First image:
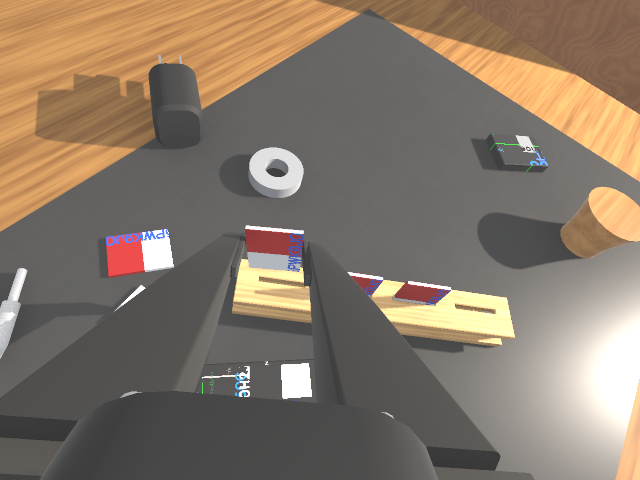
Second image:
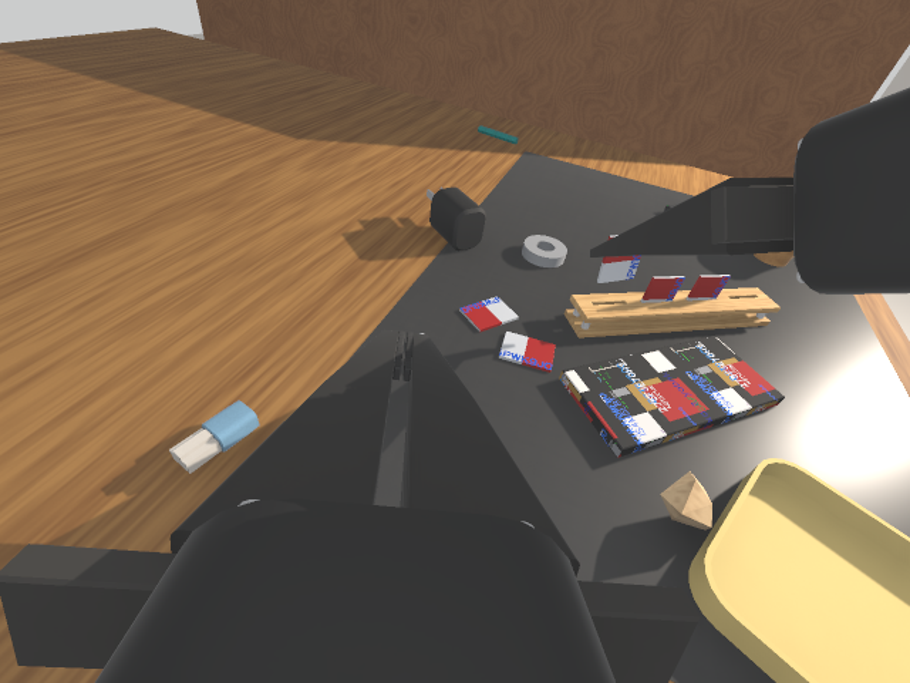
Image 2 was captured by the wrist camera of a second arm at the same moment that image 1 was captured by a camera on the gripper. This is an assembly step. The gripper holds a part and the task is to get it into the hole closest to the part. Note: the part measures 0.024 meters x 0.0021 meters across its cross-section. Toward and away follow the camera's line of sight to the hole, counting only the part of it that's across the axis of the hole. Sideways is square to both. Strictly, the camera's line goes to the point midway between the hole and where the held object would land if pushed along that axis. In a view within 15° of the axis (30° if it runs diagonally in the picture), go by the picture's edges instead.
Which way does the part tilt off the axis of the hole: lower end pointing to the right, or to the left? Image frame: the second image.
Right
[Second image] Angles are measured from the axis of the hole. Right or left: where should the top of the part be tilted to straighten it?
right
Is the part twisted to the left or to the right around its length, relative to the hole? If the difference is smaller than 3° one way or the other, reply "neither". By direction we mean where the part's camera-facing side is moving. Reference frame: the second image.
neither
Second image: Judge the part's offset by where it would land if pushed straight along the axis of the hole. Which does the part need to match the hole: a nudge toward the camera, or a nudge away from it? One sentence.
It needs a nudge away from the camera.
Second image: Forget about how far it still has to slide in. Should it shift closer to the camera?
No
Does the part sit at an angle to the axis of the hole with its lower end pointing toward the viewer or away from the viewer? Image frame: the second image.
Away
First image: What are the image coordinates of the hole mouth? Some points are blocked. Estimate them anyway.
(282, 281)
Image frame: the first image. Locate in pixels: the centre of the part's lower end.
(274, 268)
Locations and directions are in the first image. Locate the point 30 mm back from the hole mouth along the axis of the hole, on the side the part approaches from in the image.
(290, 253)
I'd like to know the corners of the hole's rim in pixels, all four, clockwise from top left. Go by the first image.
(258, 276), (305, 282), (304, 287), (258, 280)
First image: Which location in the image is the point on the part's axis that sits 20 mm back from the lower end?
(274, 245)
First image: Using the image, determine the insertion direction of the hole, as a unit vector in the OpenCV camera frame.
[-0.21, 0.50, 0.84]
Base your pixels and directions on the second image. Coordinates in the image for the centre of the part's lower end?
(615, 280)
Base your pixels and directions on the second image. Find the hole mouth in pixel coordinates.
(609, 302)
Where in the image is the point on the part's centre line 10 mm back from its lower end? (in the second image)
(619, 266)
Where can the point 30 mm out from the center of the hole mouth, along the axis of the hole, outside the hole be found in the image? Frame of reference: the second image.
(626, 264)
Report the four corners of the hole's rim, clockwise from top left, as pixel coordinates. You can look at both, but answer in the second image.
(591, 302), (624, 300), (626, 303), (593, 304)
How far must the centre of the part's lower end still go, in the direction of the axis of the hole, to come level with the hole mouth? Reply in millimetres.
21 mm
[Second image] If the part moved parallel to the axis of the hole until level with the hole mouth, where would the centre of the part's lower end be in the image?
(603, 306)
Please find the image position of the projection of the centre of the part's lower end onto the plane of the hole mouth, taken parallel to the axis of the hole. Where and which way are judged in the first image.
(269, 286)
